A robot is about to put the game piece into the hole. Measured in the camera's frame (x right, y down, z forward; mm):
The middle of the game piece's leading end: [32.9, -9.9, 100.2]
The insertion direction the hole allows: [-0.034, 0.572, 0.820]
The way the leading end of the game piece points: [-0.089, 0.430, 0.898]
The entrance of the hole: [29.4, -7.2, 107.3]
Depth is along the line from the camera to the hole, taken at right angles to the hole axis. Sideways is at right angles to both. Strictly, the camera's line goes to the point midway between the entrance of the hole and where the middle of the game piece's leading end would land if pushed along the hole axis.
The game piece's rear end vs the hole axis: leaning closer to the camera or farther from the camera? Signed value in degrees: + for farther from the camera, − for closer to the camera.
-6.9
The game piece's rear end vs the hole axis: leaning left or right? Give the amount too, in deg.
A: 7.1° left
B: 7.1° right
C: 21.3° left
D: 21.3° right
B
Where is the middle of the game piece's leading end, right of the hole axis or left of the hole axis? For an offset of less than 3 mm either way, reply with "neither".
right
